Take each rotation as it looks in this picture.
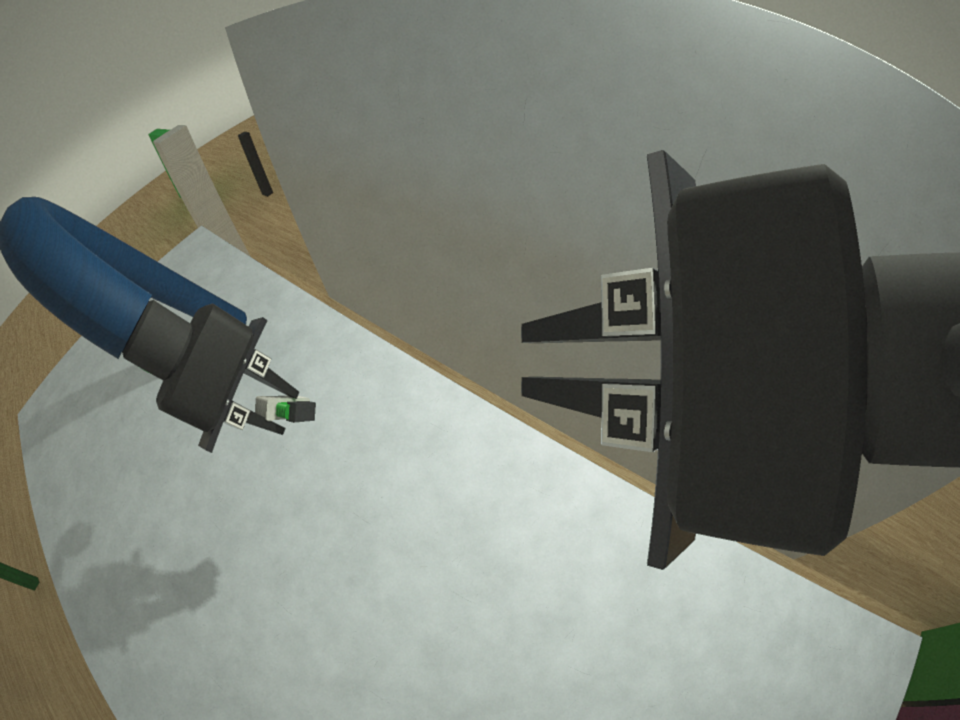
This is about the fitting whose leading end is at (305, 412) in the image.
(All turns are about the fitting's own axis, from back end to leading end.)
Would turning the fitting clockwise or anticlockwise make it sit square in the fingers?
clockwise

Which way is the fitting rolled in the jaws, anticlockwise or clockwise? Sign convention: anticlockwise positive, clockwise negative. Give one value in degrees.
23
